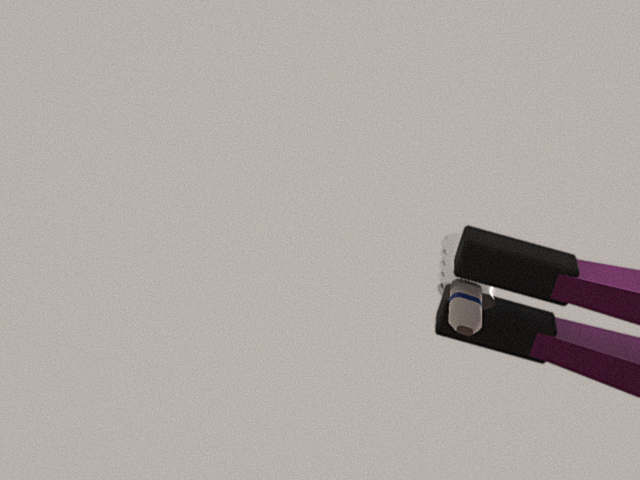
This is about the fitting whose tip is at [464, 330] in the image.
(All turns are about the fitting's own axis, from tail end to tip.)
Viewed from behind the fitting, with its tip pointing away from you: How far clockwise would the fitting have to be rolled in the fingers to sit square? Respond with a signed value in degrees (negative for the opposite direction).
2
